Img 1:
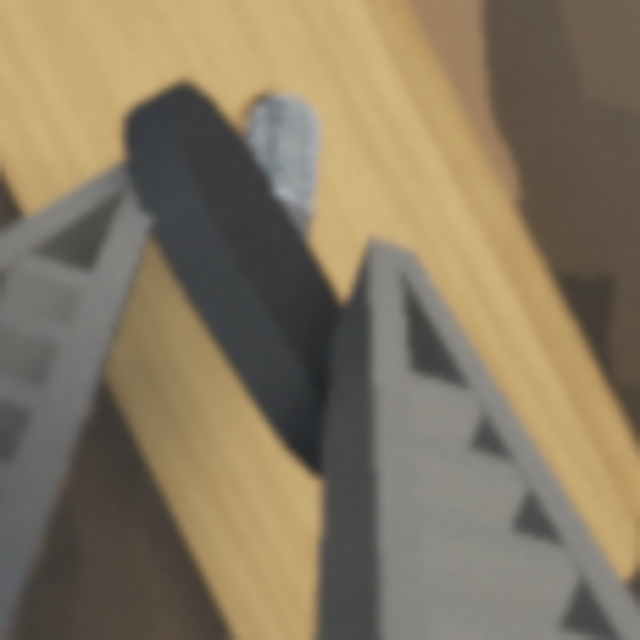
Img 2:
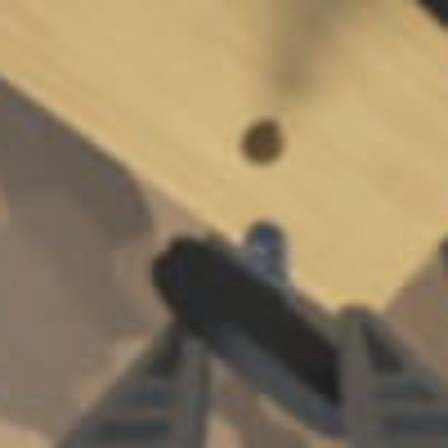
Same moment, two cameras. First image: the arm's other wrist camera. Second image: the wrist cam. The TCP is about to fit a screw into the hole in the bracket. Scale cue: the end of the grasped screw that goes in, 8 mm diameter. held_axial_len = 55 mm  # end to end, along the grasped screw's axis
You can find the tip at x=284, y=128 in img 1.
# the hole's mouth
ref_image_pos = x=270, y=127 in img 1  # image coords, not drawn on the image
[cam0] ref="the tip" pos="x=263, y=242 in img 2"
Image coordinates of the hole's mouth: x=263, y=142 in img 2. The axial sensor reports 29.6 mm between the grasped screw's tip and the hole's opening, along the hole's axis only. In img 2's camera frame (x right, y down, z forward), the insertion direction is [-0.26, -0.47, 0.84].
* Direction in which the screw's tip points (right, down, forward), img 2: [0.03, -0.38, 0.92]
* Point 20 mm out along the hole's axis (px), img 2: x=298, y=181
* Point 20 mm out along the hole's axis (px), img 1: x=220, y=141
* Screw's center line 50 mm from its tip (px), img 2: x=264, y=358
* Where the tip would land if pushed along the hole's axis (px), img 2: x=217, y=178
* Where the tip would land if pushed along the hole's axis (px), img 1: x=349, y=109

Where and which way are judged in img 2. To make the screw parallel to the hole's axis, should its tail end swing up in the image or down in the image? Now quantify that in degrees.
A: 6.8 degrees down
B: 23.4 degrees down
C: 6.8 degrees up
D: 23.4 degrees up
A

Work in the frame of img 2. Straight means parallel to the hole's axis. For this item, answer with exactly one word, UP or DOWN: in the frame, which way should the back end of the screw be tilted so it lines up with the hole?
DOWN

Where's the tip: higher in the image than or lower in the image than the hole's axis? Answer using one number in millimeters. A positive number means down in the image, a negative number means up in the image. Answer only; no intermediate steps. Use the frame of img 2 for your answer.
6.0

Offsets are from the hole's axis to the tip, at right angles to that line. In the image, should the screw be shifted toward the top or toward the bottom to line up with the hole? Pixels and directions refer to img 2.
Toward the top

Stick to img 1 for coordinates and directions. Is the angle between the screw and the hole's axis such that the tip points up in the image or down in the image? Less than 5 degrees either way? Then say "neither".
Up

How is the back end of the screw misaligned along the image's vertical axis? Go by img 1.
Tilted down
